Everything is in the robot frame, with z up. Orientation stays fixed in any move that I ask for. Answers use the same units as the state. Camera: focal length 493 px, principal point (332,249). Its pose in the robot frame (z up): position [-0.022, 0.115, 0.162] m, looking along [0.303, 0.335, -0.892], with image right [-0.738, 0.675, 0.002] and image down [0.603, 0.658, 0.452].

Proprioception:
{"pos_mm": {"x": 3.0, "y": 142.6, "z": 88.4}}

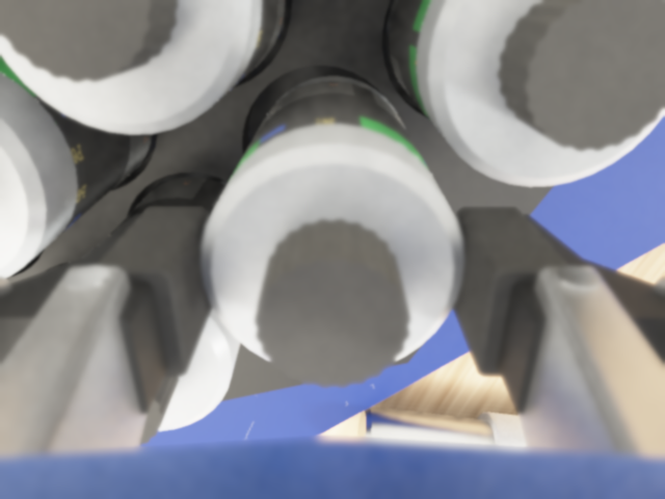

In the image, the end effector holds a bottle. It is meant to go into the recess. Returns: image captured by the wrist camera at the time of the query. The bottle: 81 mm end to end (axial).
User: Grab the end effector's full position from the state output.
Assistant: {"x": 3.0, "y": 142.6, "z": 88.4}
